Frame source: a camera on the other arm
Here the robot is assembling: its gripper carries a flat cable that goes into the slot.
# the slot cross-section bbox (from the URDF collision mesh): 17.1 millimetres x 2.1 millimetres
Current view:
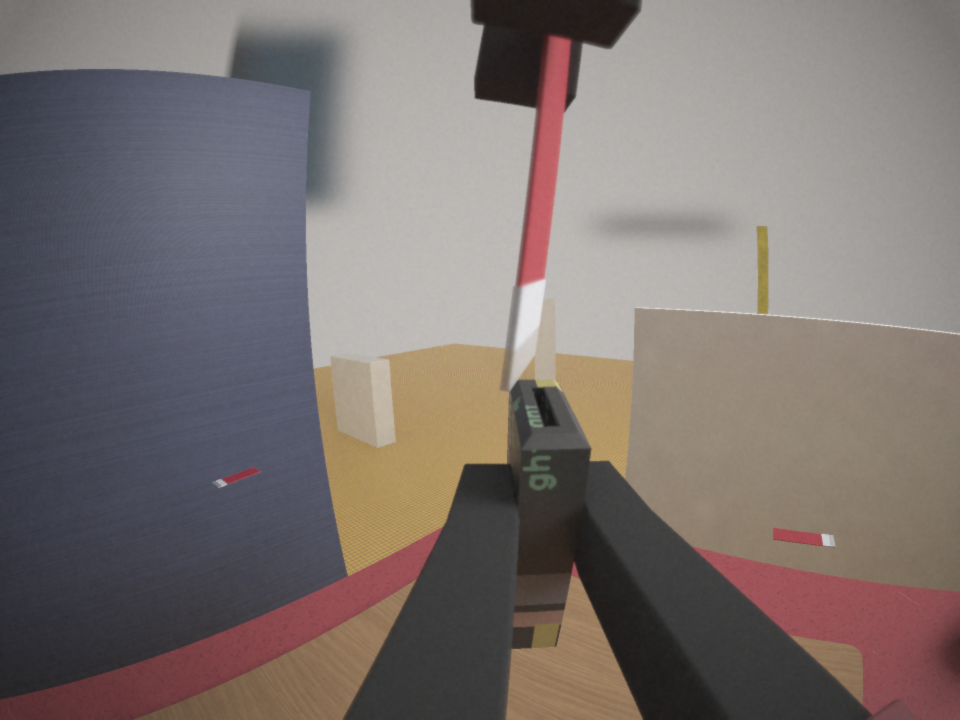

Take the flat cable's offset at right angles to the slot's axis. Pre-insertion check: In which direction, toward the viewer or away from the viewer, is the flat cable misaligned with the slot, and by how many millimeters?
Toward the viewer, 21 mm

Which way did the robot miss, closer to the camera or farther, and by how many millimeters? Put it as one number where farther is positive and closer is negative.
-21 mm

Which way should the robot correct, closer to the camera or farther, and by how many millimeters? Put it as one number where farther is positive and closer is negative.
+21 mm

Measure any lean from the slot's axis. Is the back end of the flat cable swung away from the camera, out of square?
Yes

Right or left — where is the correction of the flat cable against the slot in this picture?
Right

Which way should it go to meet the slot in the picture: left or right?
Right

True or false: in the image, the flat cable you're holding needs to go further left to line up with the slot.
False

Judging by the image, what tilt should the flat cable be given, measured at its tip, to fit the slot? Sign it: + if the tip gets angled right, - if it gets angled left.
6.2°
